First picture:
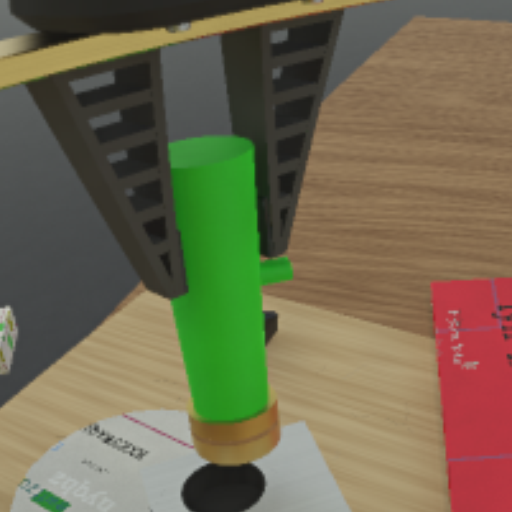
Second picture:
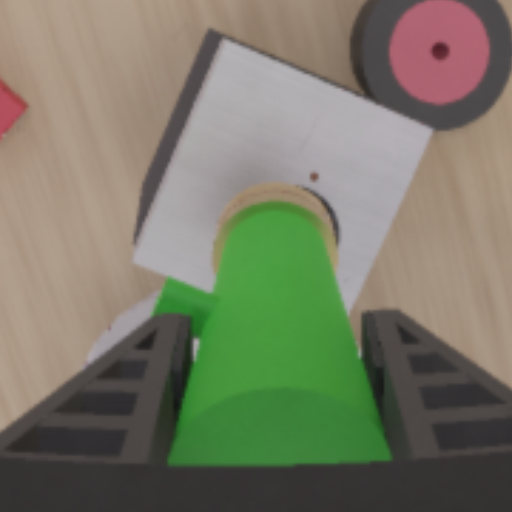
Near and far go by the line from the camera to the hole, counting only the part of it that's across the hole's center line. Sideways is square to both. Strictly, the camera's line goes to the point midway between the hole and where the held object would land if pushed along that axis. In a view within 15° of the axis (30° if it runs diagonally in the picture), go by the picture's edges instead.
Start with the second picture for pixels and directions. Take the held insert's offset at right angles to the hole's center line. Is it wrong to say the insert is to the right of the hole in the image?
Yes
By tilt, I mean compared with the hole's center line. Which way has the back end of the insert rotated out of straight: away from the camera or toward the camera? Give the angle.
Away from the camera, 3°
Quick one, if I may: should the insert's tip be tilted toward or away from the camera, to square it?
Away
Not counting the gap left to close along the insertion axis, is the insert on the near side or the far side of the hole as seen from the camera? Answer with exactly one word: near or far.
near
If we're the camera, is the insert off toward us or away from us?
toward us
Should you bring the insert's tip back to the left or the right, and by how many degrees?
The left, 8°
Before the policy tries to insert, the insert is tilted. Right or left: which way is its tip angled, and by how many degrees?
Right, 8 degrees
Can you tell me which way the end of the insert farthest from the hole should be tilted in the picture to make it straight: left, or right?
Right
